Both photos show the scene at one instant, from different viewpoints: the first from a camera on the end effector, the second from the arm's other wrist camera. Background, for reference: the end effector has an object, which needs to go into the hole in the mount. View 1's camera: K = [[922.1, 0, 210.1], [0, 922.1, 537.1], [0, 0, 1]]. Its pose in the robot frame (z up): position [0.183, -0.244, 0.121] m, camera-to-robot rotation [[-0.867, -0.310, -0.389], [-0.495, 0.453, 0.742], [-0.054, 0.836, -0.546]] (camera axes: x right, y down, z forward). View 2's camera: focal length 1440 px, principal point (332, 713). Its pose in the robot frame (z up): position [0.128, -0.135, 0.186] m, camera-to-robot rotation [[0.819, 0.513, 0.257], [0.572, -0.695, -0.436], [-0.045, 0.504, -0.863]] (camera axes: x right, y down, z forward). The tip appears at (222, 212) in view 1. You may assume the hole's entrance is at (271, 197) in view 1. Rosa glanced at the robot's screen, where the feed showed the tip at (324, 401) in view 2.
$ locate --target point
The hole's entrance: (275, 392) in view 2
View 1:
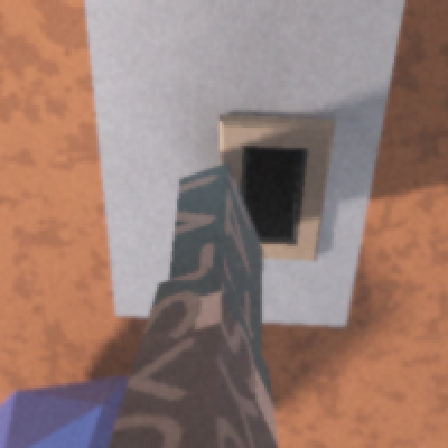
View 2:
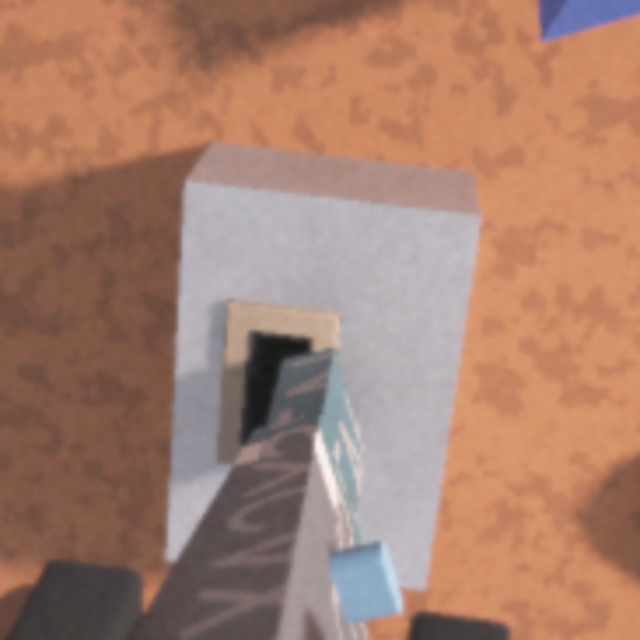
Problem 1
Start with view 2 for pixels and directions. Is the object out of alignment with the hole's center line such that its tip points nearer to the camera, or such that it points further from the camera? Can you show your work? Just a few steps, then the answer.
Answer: If it were straight, the object would be seen about 18° from end-on
It's seen about 23° from end-on
Its tail end leans 23 - 18 = 5° further from the camera, so its tip points nearer to the camera
Answer: nearer
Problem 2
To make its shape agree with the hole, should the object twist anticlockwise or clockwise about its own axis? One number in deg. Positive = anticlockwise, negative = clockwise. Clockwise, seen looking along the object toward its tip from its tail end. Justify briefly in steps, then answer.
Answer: Across its tip, its midline runs from (300, 407) to (348, 395)
Matched to the hole, that would run from (299, 398) to (349, 404)
So it's rolled about 22° anticlockwise
Answer: -22
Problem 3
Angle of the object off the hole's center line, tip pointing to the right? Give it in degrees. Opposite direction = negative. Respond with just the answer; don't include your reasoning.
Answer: 0
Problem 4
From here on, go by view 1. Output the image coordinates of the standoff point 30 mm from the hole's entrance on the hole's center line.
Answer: (266, 386)
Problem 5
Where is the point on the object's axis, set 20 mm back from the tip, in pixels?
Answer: (216, 321)
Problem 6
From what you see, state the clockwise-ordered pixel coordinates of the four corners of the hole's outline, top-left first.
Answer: (247, 150), (302, 152), (293, 241), (243, 239)
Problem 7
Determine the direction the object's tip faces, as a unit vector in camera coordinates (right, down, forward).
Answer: [0.04, -0.79, 0.62]
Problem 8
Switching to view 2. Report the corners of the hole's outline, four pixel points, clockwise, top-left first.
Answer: (252, 335), (308, 341), (298, 447), (244, 441)
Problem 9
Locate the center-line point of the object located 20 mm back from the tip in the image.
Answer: (310, 480)
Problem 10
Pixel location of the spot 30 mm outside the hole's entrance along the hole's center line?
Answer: (251, 491)
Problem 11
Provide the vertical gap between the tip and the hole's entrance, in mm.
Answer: 2.5
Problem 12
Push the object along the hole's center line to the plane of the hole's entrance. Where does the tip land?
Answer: (325, 394)
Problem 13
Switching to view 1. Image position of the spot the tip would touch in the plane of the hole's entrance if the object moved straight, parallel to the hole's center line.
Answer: (223, 198)
